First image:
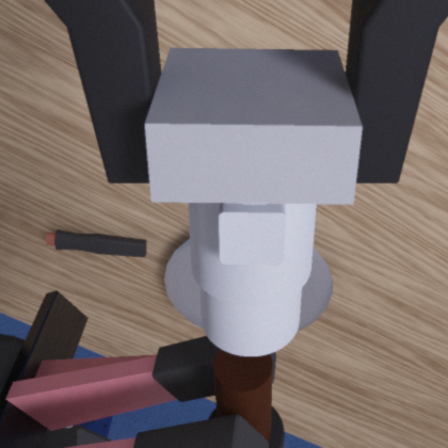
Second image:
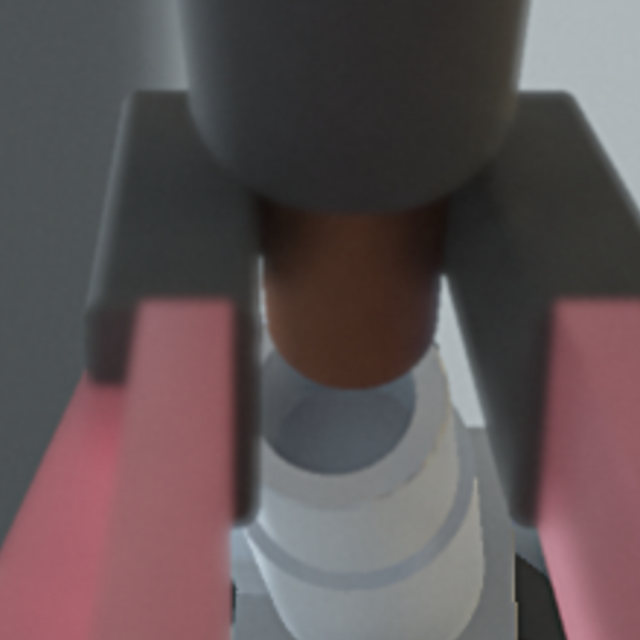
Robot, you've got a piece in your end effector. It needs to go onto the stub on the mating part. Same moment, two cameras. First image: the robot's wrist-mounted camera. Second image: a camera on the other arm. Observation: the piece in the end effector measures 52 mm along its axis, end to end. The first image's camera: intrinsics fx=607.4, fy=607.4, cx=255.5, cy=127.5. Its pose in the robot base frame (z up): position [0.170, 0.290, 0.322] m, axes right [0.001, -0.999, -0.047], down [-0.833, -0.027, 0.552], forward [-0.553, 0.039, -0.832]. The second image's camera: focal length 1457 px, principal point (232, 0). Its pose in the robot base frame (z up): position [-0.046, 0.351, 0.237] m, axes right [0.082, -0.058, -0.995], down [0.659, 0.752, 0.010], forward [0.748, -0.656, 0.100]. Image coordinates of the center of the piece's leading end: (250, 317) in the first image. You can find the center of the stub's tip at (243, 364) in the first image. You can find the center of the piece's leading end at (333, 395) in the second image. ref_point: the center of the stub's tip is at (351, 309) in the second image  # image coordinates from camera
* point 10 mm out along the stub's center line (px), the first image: (242, 335)
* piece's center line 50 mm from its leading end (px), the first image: (253, 94)
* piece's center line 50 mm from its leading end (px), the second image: (383, 596)
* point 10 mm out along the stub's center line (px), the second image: (351, 371)
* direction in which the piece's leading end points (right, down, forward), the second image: [-0.16, -0.65, -0.74]
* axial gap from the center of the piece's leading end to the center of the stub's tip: 18 mm
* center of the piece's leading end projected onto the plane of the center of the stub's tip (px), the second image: (331, 288)
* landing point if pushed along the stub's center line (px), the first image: (250, 370)

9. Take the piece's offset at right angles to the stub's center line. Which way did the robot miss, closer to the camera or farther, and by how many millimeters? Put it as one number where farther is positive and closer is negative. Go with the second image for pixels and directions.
+2 mm

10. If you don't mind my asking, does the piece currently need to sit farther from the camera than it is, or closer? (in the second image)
closer

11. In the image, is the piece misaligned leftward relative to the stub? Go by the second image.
Yes

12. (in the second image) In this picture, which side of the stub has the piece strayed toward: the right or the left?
It has strayed toward the left.
